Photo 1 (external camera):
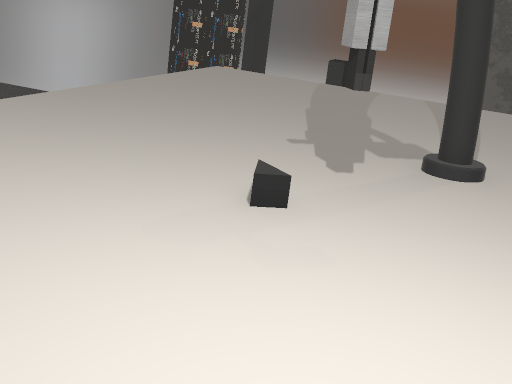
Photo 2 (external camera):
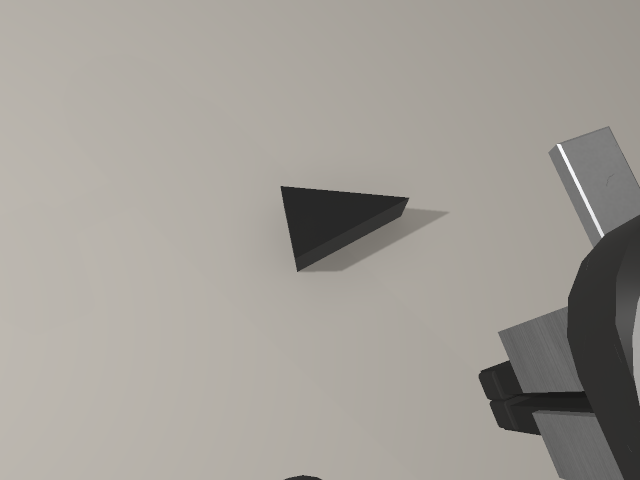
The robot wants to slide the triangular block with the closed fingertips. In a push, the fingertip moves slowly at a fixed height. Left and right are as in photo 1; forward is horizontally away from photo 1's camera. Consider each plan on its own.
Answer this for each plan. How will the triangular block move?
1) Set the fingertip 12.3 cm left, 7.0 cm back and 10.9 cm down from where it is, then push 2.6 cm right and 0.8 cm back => It slides, and turns counterclockwise by about 25° (seen from above).
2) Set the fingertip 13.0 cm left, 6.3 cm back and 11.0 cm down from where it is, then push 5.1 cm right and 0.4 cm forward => It slides, and turns clockwise by about 50° (seen from above).
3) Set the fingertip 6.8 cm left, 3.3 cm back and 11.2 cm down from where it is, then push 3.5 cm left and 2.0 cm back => It slides, and turns counterclockwise by about 45° (seen from above).
